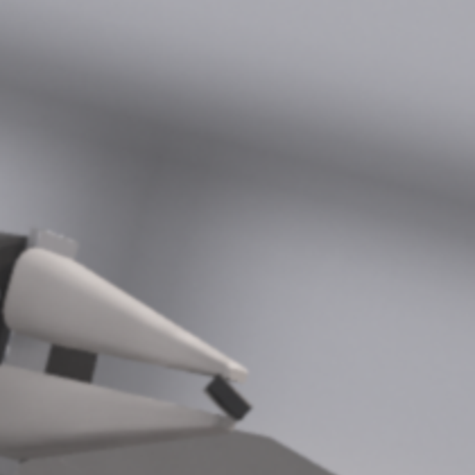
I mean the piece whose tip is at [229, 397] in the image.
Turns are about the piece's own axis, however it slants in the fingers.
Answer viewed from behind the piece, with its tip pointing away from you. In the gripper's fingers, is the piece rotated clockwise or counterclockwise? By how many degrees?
Counterclockwise, 30.2°
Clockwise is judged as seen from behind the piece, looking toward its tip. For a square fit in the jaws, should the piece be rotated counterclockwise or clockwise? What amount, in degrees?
Clockwise, 30.2°
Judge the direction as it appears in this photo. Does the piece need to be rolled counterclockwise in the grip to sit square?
Yes
